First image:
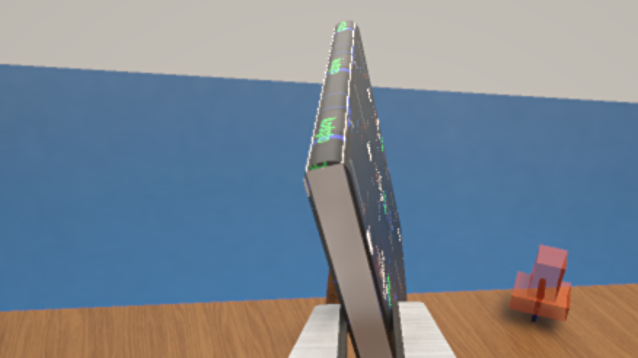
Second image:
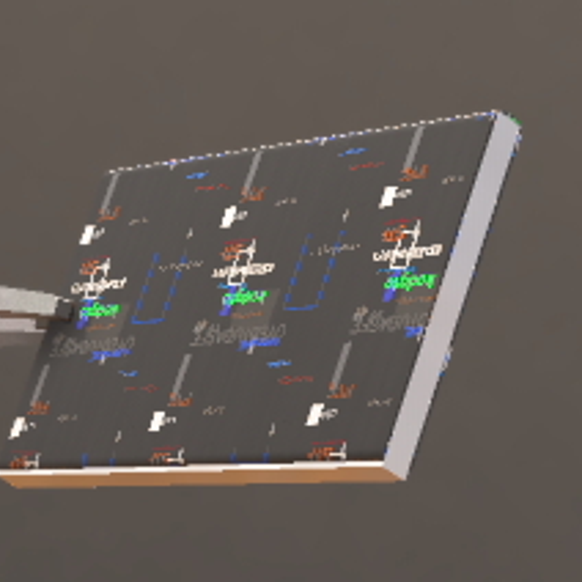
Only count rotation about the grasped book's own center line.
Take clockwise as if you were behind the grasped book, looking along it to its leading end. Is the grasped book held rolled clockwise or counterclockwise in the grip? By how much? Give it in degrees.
counterclockwise, 11°
